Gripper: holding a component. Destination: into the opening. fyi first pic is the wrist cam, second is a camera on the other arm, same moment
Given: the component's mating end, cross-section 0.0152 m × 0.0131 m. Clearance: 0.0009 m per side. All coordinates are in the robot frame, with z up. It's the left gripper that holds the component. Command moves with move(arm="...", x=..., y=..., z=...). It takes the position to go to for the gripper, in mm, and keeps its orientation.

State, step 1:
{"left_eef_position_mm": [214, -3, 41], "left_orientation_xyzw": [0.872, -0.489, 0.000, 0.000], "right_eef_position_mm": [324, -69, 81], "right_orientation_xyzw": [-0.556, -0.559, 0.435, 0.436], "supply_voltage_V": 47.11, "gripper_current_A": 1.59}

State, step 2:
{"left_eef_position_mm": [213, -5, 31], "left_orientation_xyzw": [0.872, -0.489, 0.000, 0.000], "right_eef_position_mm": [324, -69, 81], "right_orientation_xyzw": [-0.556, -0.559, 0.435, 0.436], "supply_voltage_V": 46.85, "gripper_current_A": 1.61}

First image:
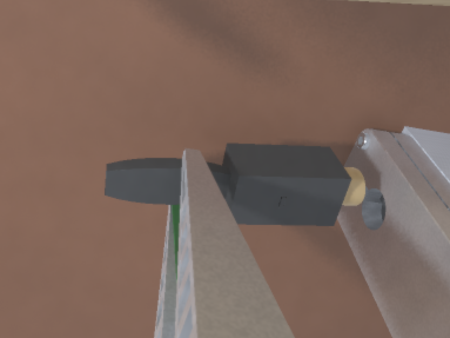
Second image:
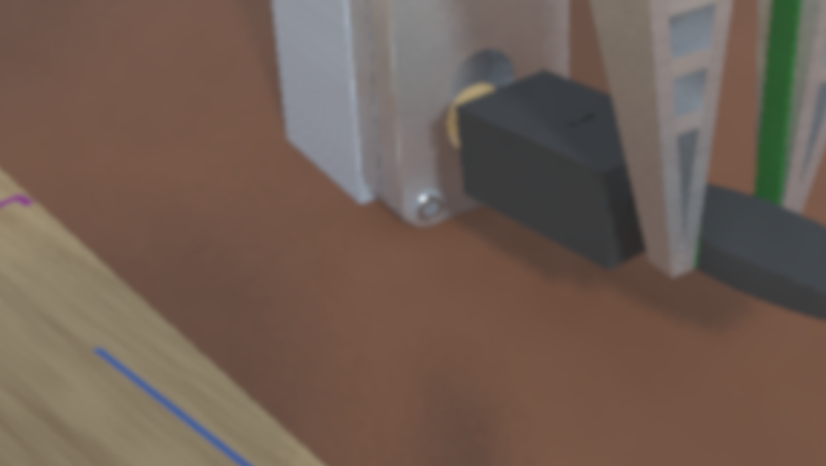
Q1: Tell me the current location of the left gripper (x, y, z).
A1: [213, -5, 31]

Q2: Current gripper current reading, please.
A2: 1.61 A
